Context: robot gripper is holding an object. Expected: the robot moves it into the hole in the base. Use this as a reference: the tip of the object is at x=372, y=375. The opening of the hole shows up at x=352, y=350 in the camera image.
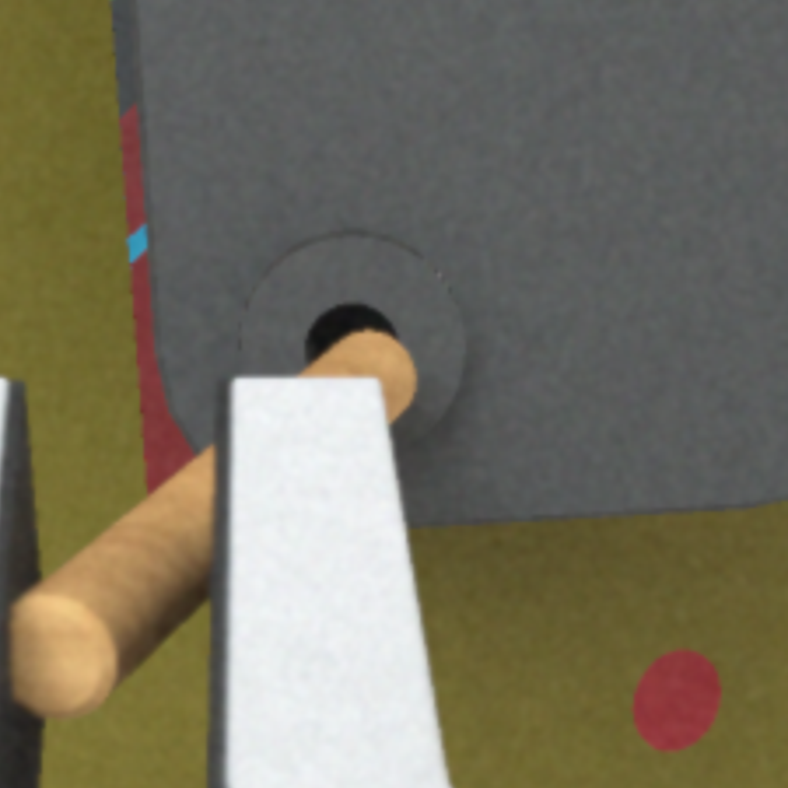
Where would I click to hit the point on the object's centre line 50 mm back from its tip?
x=78, y=636

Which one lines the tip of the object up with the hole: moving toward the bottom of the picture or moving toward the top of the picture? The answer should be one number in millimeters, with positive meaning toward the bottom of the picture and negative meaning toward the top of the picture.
-0.7

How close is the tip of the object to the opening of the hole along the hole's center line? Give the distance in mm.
Can't tell exactly when looking along the axis: about 0 to 16 mm. A look from the side would help.

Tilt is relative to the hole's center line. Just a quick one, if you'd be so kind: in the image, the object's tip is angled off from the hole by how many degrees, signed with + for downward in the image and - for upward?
-3.1°

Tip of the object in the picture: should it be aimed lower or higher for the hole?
lower

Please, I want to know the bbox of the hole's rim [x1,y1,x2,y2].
[304, 302, 399, 397]

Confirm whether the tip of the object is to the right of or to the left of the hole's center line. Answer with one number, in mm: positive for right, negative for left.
1.1

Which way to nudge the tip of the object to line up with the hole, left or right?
Left

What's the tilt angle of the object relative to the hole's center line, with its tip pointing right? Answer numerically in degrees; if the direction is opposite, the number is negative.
16.5

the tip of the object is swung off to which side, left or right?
right

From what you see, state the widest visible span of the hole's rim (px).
96 px

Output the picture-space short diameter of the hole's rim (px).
94 px

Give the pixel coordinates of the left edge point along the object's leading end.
x=336, y=373

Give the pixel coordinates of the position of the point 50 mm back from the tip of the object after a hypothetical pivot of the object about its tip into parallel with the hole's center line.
x=413, y=587

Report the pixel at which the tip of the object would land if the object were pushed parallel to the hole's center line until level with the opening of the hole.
x=370, y=361
